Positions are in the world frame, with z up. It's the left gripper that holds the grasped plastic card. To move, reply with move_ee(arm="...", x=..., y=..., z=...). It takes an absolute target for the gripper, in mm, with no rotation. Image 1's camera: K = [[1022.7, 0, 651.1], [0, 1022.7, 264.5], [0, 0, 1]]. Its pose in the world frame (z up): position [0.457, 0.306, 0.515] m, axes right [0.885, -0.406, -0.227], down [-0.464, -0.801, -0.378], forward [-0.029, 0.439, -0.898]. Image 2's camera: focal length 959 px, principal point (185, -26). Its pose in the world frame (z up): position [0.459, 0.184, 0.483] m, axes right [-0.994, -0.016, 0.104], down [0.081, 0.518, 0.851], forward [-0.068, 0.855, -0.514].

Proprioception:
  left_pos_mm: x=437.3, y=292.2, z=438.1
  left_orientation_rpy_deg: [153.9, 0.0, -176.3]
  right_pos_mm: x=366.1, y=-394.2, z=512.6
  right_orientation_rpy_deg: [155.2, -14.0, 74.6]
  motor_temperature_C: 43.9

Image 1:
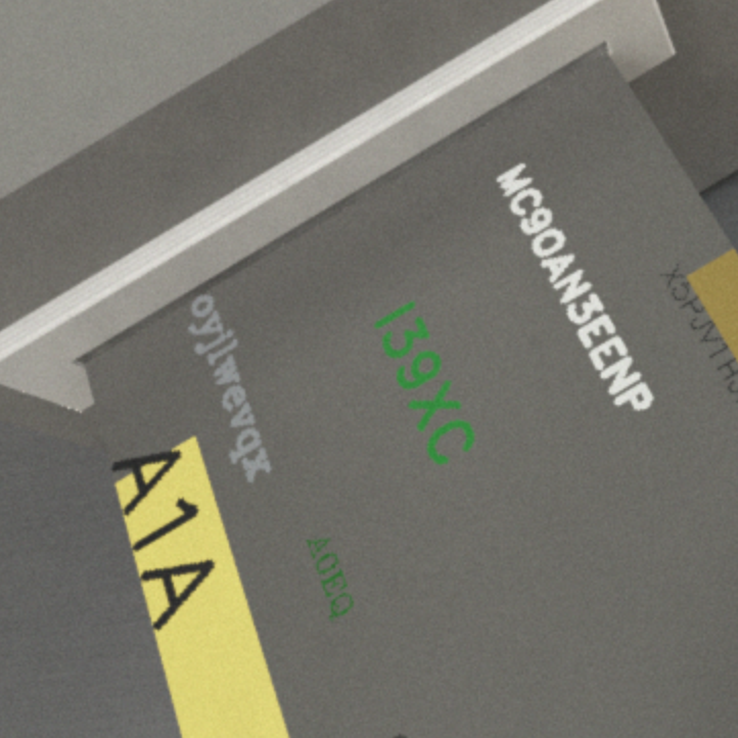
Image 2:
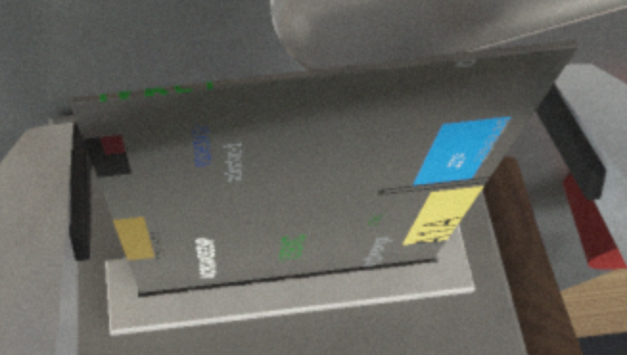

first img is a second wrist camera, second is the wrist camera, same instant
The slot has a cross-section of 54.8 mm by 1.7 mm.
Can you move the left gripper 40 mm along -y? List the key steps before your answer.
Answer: Now at x=437.3, y=292.2, z=438.1
Move by x=0.0, y=-40.0, z=0.0
x: 437.3 + 0.0 = 437.3
y: 292.2 - 40.0 = 252.2
z: 438.1 + 0.0 = 438.1
Answer: move_ee(arm="left", x=437.3, y=252.2, z=438.1)
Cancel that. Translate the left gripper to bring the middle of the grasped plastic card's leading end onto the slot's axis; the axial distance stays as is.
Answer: move_ee(arm="left", x=437.2, y=292.2, z=438.2)
